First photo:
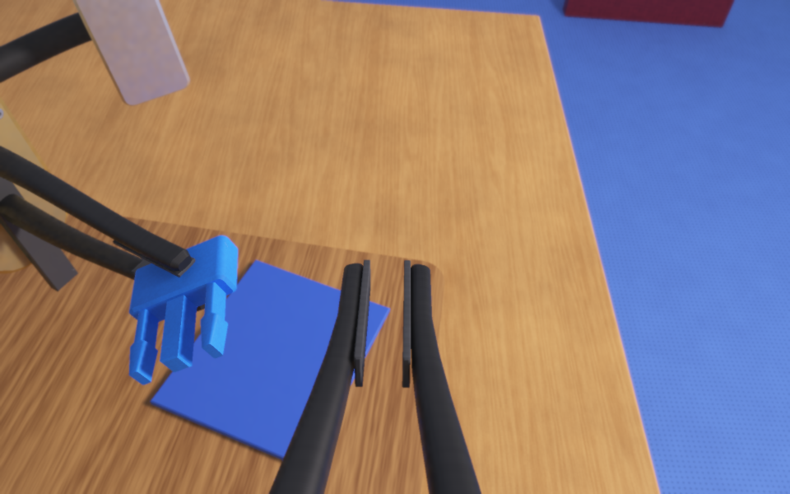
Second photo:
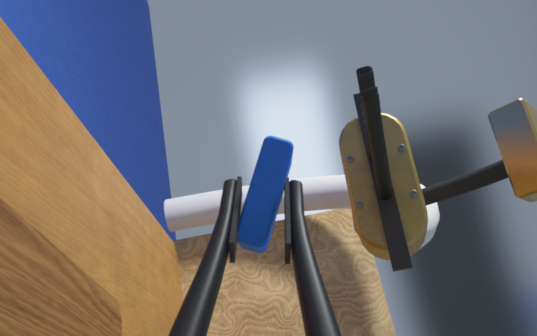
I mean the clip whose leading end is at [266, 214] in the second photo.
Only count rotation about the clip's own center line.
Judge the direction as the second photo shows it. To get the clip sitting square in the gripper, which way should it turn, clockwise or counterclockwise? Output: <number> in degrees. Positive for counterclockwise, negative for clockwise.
15
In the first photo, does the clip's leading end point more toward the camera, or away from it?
Toward
